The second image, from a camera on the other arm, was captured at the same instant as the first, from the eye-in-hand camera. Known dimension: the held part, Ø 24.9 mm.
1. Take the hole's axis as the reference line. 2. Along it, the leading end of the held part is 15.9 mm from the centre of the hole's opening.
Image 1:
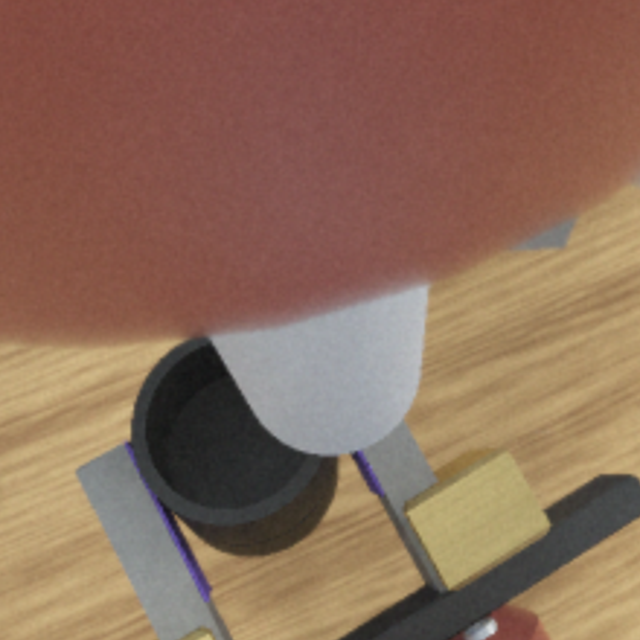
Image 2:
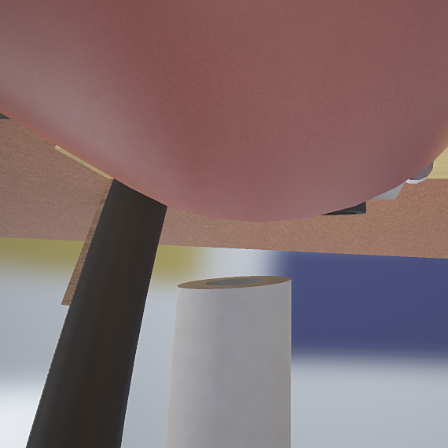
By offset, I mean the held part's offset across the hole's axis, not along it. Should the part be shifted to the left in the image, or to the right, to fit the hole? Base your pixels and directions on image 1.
It should be shifted to the left.
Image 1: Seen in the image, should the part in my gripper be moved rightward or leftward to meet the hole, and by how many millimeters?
Leftward, 16 mm
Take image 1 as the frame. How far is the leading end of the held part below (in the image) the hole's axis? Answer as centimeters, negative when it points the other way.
-0.5
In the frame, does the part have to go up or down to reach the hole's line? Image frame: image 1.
It has to go down in the frame.
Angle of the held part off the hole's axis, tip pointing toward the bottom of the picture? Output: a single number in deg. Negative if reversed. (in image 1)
-3
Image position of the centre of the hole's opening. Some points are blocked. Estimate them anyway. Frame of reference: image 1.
(230, 422)
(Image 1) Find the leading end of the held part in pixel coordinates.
(331, 364)
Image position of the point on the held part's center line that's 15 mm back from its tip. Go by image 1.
(325, 338)
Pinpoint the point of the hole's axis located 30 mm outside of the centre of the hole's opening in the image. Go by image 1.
(203, 369)
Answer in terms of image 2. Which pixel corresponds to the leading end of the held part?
(236, 281)
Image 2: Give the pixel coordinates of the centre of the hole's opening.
(307, 213)
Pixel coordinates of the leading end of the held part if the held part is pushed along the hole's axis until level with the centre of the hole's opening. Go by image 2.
(240, 212)
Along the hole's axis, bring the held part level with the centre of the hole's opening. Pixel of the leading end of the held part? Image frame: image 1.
(335, 392)
